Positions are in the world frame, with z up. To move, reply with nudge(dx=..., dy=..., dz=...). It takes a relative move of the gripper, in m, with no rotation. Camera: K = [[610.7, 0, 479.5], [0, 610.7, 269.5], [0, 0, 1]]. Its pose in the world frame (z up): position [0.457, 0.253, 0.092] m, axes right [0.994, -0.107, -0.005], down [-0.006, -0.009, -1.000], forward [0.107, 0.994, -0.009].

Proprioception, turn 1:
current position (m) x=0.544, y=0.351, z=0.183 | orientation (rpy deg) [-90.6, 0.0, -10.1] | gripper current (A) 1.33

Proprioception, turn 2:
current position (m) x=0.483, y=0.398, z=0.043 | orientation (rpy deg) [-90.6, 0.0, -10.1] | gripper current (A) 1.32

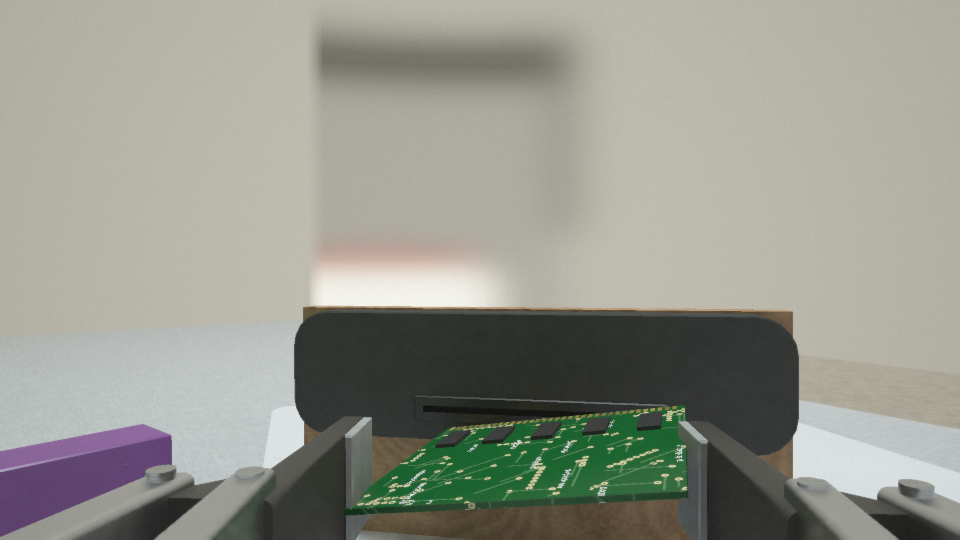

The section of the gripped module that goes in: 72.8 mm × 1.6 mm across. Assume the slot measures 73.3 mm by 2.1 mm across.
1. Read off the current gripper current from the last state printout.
1.32 A
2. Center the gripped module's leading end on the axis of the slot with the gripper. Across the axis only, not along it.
nudge(dx=-0.008, dy=0.002, dz=0.000)
